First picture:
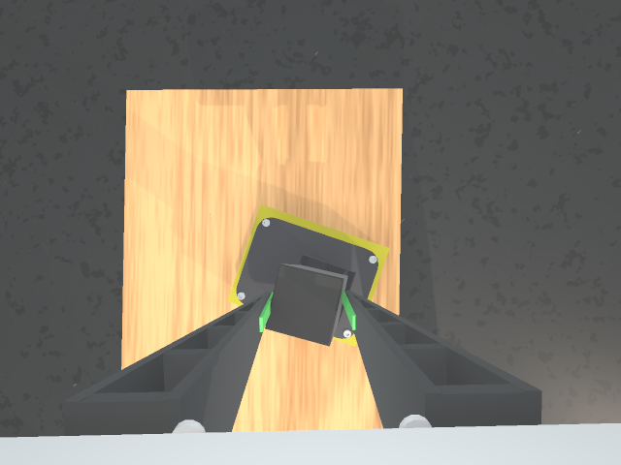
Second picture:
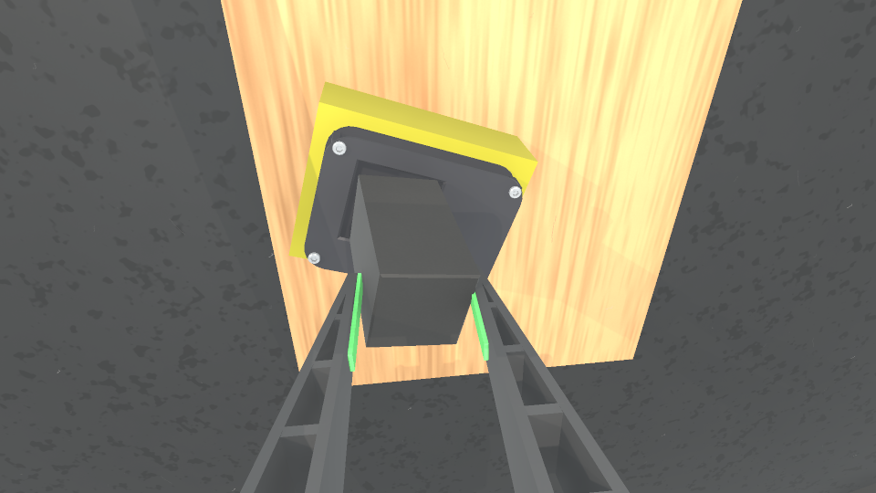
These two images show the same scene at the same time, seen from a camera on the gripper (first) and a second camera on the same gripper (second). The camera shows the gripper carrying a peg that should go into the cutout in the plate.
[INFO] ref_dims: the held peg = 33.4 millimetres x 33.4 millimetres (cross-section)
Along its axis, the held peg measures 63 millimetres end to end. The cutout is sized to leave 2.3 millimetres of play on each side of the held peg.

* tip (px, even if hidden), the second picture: [392, 210]
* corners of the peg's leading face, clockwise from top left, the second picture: [360, 175], [434, 180], [420, 240], [351, 238]
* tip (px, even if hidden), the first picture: [319, 294]
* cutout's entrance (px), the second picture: [390, 210]
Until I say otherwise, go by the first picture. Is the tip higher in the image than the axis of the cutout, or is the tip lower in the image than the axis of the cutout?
lower
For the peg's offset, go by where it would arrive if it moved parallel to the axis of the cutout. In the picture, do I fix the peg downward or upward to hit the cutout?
Fix it upward in the picture.
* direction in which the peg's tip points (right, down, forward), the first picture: [0.15, 0.12, 0.98]
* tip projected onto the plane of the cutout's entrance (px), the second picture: [391, 205]
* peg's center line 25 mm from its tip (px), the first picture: [314, 297]
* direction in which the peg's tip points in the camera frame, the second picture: [-0.22, -0.60, 0.77]
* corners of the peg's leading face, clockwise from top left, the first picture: [302, 266], [346, 276], [337, 322], [292, 311]
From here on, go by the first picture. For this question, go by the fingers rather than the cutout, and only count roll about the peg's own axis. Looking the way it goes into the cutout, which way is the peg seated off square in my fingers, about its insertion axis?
Clockwise
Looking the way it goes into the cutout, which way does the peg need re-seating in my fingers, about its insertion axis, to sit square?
Counterclockwise
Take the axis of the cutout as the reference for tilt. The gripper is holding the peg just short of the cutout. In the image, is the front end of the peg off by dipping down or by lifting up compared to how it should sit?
down
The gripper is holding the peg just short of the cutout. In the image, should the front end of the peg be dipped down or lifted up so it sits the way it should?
up
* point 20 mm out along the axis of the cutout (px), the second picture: [393, 233]
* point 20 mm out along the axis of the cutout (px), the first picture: [319, 294]
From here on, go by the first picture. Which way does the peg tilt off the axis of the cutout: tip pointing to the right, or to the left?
right
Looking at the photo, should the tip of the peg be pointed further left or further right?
It should be pointed further left.
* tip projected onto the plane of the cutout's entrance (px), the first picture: [319, 292]
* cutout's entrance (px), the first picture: [320, 289]
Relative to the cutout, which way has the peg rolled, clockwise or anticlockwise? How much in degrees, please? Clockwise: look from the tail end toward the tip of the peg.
7° anticlockwise
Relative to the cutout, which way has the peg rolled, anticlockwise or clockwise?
anticlockwise
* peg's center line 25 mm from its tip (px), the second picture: [402, 244]
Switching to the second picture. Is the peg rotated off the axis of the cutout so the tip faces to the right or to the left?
left
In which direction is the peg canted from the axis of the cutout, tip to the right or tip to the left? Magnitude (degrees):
6° left
